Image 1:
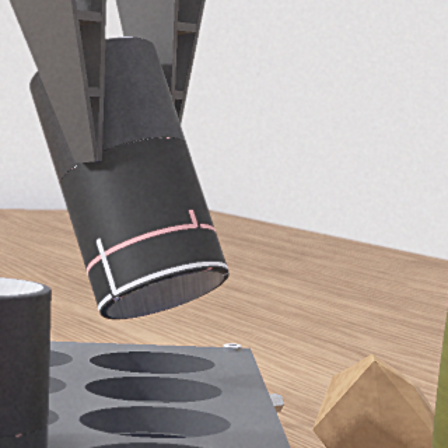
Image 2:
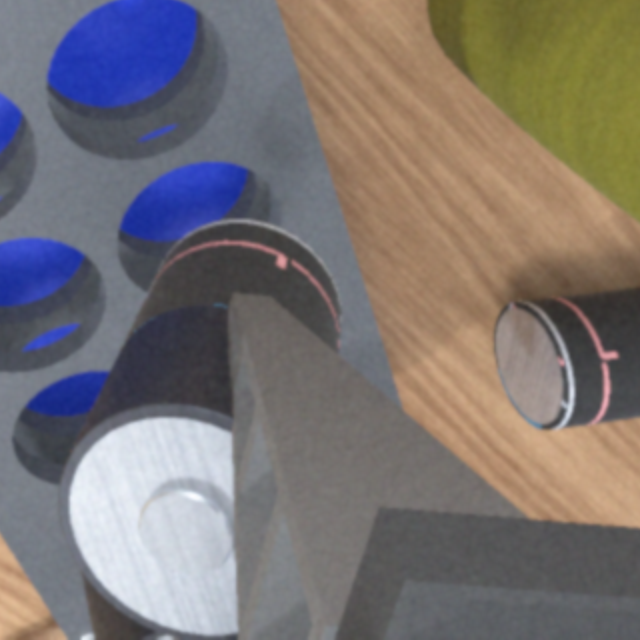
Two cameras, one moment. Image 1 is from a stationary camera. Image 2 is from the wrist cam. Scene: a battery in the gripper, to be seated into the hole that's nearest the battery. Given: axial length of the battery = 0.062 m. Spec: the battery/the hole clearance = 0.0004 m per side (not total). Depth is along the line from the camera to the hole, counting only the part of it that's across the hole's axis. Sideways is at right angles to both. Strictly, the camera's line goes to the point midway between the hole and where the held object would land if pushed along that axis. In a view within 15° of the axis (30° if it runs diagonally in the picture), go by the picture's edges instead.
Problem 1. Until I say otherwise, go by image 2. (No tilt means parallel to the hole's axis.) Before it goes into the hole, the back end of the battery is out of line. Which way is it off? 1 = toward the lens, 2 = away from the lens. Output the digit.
1

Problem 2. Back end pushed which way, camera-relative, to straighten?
Away from the camera.

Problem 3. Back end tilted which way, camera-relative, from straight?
Toward the camera.

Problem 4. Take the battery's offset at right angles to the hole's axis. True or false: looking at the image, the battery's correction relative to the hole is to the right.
False

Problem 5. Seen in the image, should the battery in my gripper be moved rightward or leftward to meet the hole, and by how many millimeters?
Leftward, 2 mm

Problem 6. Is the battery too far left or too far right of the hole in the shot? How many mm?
Right, 2 mm

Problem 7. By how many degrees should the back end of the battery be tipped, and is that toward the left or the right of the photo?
18°, toward the right.

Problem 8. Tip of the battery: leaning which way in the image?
Right

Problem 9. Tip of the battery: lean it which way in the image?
Left
